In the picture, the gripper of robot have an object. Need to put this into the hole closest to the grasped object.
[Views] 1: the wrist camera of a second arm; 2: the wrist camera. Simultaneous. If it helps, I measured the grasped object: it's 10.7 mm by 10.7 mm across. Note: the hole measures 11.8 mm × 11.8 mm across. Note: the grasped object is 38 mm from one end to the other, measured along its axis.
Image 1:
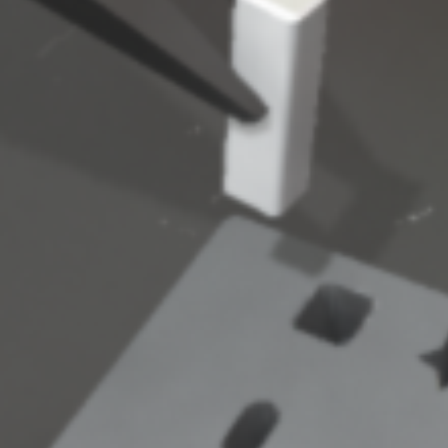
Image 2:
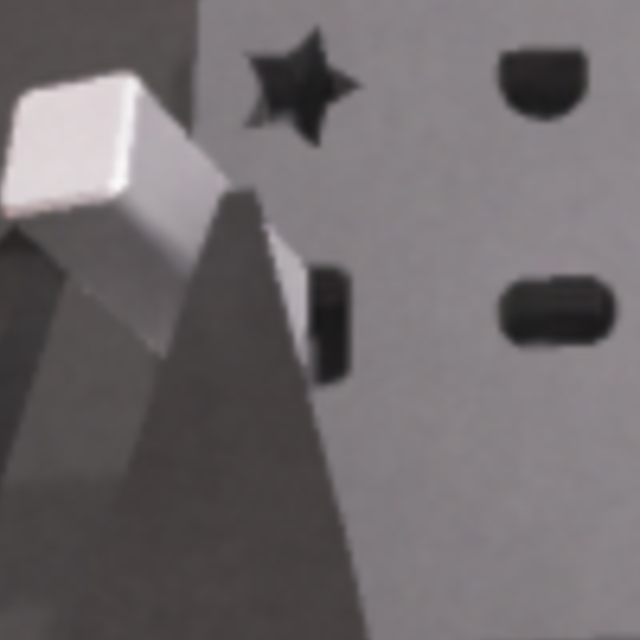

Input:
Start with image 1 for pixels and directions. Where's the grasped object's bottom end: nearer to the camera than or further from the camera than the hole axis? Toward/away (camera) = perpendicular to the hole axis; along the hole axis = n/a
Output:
further
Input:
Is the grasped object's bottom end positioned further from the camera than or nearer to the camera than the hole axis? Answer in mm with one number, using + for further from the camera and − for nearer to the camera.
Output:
+4.6
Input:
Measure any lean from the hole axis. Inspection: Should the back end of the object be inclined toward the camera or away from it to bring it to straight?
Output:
The back end should be inclined 3° toward the camera.
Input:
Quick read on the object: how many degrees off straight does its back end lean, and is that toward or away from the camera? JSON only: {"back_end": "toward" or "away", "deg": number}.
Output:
{"back_end": "away", "deg": 3}
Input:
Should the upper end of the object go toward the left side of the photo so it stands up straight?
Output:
Yes
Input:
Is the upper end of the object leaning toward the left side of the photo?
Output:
No
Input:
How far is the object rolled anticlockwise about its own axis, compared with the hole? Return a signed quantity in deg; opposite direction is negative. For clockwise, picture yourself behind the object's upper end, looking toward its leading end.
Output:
+1
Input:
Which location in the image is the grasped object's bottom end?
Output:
(265, 190)
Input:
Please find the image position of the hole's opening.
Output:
(334, 312)
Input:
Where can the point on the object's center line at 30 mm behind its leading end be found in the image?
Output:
(279, 34)
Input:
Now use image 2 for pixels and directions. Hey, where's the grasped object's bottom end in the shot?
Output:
(254, 329)
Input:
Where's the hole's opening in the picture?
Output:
(293, 326)
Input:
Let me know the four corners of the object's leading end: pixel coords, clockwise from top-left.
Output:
(211, 286), (305, 270), (299, 373), (202, 389)
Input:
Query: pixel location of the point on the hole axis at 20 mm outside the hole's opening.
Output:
(269, 280)
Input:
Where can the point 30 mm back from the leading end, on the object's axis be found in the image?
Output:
(110, 184)
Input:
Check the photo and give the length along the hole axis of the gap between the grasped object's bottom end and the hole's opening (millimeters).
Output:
29.0 mm
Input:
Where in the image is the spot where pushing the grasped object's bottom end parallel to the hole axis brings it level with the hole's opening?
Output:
(292, 390)
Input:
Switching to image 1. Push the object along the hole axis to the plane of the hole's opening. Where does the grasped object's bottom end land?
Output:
(304, 300)
